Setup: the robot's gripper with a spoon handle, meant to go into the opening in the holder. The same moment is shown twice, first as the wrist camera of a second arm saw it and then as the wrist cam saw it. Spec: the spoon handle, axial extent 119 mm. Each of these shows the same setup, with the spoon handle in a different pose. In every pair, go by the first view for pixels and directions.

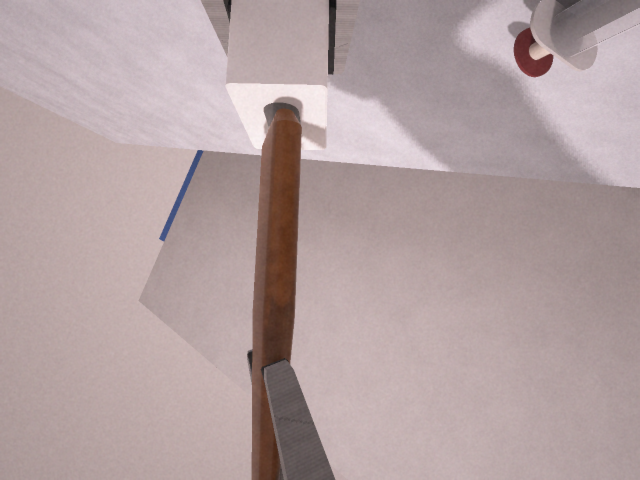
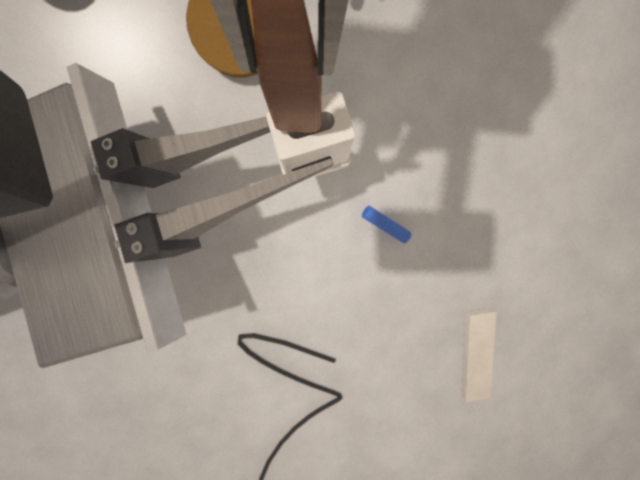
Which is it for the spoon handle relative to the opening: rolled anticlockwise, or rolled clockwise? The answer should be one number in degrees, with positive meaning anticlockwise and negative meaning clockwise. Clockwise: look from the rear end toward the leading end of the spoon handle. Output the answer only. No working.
-19
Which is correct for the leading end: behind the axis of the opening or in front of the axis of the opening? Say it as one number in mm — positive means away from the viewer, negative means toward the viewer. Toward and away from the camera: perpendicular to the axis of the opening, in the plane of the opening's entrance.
-5
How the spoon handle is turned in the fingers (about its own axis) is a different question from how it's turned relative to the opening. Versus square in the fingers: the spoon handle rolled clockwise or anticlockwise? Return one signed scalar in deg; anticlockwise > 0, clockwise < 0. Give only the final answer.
0
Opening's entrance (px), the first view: [284, 123]
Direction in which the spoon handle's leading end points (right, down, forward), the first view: [0.02, -0.98, 0.17]

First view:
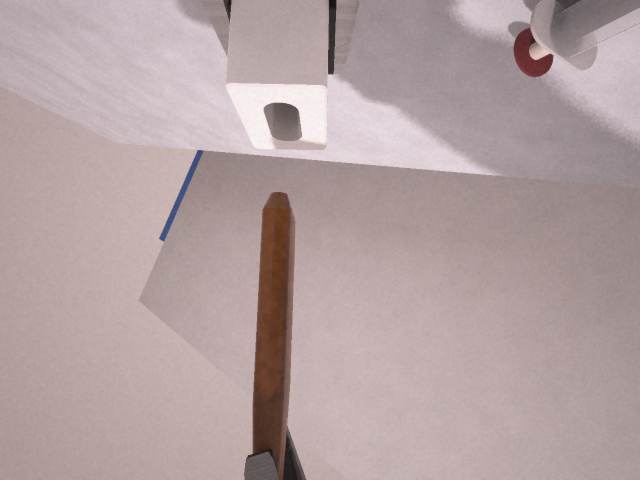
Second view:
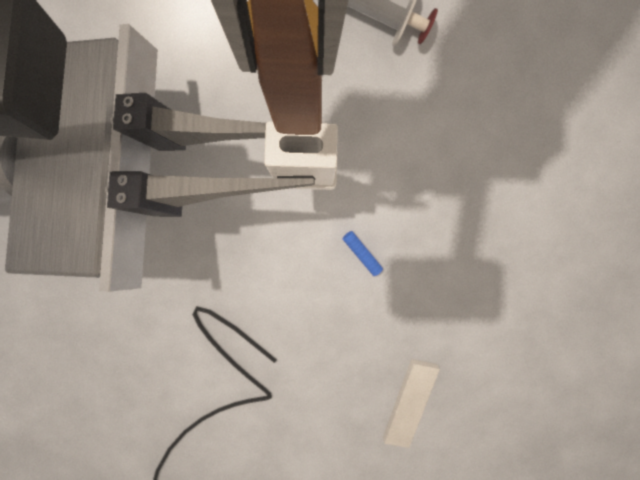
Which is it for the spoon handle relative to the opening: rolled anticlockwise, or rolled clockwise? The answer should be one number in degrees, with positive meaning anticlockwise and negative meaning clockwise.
0
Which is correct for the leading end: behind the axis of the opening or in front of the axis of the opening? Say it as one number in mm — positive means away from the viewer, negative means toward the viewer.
0
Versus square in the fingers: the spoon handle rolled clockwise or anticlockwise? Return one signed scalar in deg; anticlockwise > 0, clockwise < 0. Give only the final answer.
0
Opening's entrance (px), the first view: [284, 123]
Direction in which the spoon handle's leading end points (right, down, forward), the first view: [0.02, -0.99, 0.17]

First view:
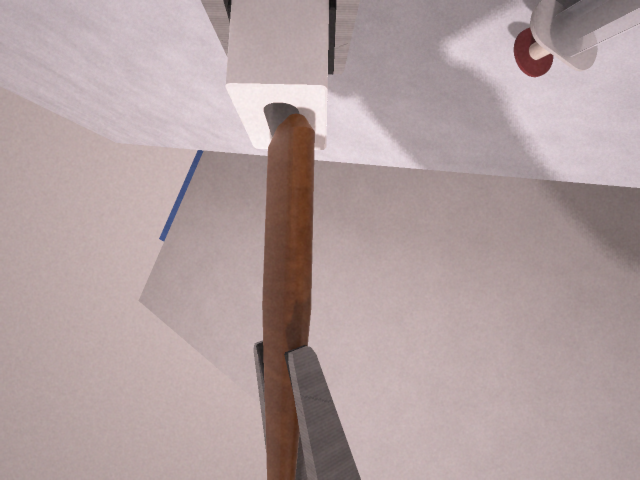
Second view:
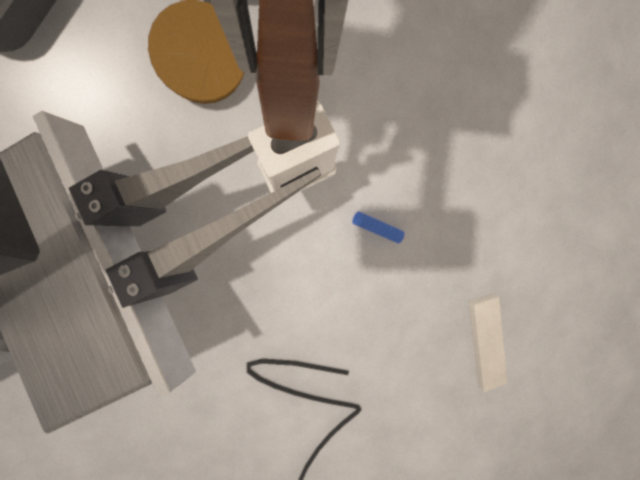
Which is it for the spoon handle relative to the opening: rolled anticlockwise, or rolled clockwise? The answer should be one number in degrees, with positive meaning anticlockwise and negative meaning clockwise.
-28
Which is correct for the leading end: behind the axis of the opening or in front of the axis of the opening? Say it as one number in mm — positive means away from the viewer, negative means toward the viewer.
-1
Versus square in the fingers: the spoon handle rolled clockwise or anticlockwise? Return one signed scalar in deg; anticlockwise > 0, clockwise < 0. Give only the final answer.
0
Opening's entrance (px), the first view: [284, 123]
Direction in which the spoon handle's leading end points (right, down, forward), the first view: [0.02, -0.99, 0.12]

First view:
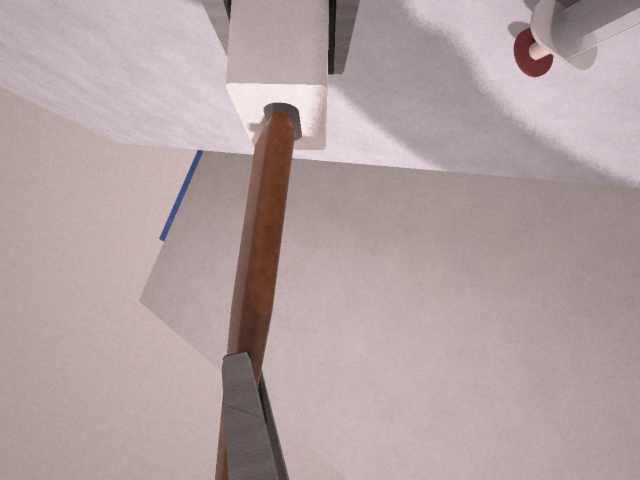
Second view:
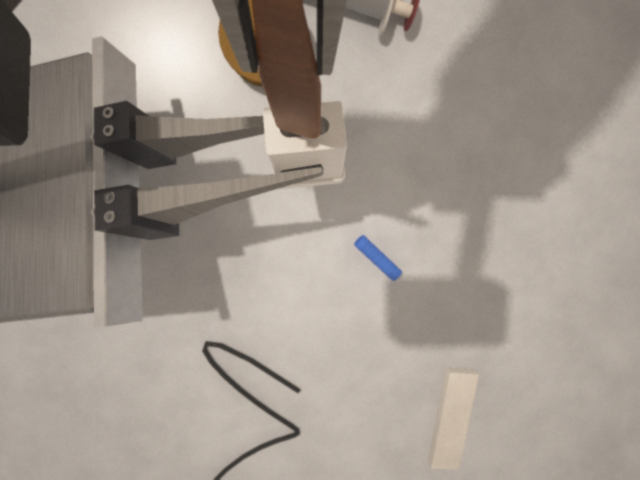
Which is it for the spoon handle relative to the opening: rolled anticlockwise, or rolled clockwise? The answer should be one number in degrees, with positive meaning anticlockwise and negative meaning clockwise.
-23
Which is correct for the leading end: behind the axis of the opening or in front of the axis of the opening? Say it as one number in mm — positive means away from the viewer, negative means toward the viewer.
-2
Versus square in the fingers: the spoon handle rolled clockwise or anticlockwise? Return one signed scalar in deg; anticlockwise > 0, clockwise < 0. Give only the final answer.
-15
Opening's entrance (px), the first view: [284, 123]
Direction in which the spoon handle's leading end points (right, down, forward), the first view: [0.11, -0.98, 0.17]

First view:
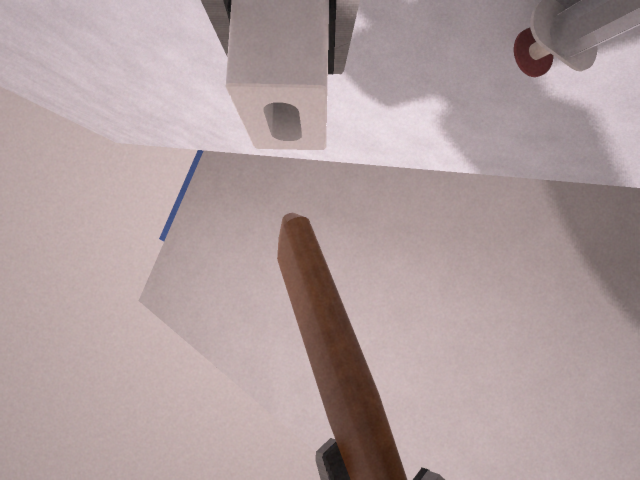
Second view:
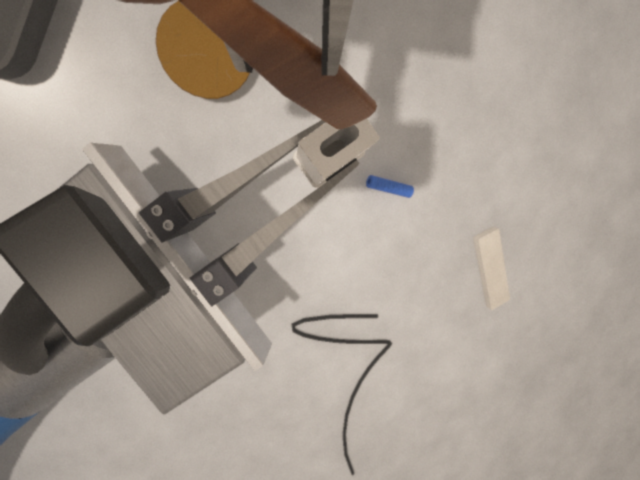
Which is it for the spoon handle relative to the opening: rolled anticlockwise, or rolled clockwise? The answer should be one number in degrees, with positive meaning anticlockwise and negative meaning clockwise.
-17
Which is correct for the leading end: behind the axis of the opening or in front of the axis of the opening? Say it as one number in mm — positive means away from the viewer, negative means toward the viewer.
+5
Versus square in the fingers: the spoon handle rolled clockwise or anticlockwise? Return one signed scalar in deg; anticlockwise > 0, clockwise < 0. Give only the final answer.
+20
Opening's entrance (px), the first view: [284, 123]
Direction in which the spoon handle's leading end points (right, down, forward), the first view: [-0.33, -0.78, 0.53]

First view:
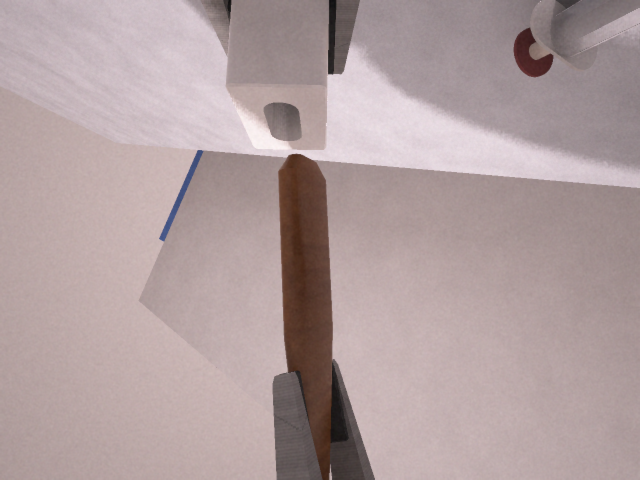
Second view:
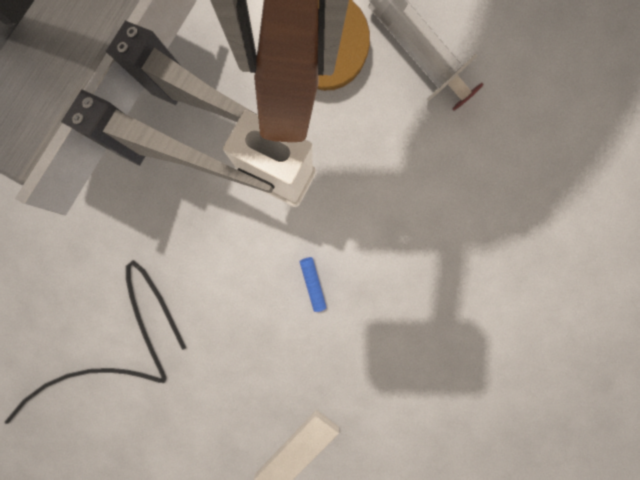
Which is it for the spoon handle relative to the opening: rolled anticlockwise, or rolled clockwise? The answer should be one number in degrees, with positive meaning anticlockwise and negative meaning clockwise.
+25
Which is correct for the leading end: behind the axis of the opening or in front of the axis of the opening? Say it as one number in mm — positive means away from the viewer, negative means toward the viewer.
+5
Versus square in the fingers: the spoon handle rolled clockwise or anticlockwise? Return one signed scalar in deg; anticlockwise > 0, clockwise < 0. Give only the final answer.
0
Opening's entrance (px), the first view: [284, 123]
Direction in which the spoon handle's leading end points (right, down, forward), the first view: [-0.05, -0.99, 0.09]
